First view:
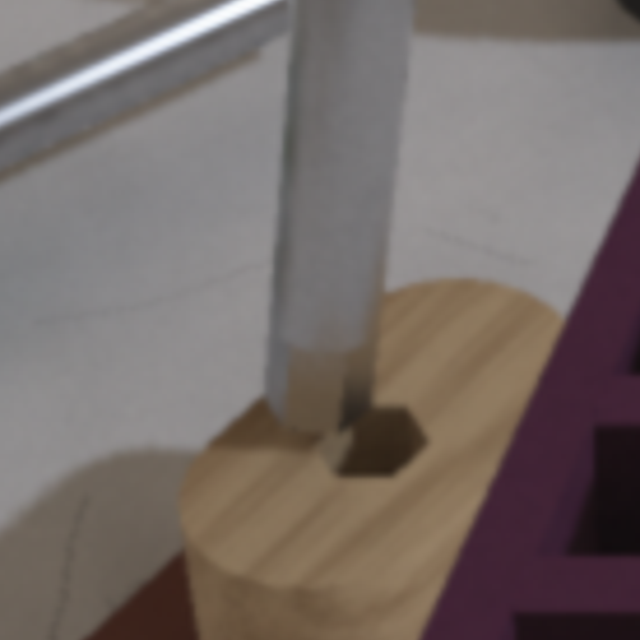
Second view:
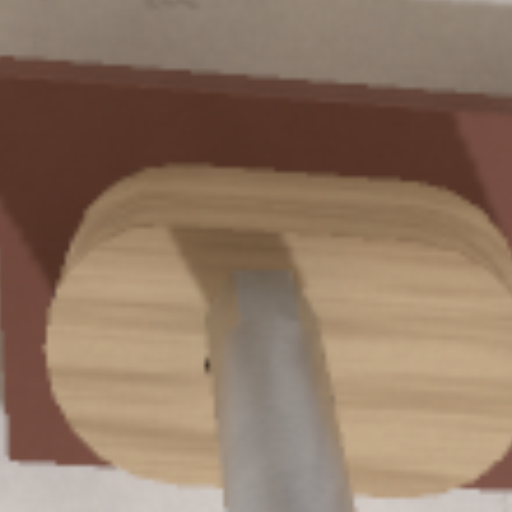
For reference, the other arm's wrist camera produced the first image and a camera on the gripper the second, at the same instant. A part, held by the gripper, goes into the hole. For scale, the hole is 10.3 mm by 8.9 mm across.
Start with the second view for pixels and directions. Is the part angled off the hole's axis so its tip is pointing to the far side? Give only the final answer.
No
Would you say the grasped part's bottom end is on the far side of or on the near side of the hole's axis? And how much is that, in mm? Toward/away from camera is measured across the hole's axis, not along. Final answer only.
Near side, 5.4 mm
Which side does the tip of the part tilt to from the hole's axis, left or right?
Left
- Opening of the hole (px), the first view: (370, 440)
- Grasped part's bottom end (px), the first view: (317, 405)
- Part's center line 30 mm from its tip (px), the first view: (343, 125)
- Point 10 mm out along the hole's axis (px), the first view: (361, 353)
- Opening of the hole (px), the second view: (263, 369)
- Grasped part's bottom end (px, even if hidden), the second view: (260, 313)
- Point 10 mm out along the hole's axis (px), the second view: (259, 414)
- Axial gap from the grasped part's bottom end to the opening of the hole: 1.6 mm
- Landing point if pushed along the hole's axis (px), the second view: (261, 306)
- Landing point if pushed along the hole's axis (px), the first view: (318, 419)
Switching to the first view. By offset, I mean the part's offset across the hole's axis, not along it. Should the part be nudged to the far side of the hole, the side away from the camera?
No
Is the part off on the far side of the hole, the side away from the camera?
Yes
